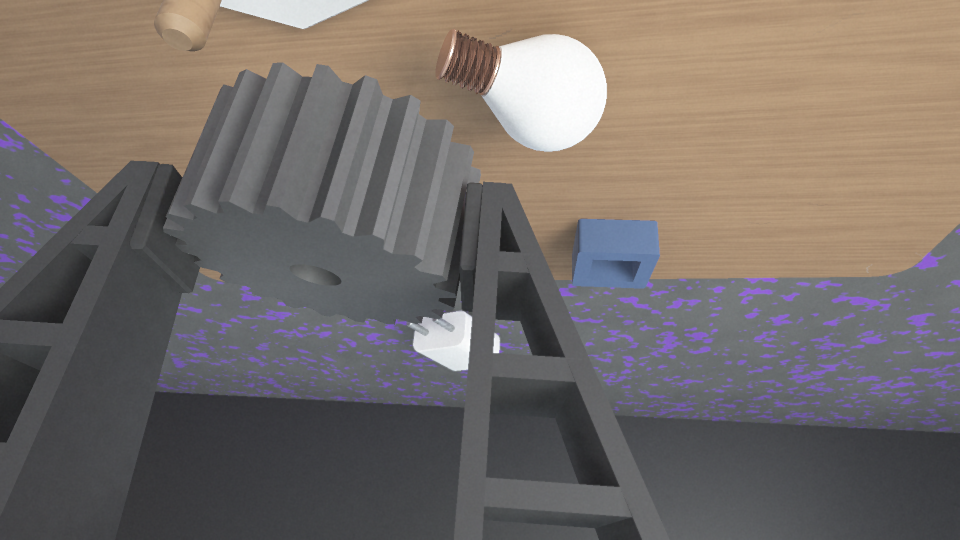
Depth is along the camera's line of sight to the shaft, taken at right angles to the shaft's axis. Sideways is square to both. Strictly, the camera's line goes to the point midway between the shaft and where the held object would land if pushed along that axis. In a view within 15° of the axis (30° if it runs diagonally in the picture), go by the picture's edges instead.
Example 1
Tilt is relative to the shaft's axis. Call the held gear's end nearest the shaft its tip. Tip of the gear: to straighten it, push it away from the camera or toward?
Away
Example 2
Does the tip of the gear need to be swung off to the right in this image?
No.
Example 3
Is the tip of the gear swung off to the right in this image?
Yes.
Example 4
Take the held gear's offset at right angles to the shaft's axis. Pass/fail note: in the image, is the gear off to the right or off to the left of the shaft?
Off to the right
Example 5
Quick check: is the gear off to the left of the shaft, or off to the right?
It's off to the right.
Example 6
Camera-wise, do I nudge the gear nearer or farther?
nearer
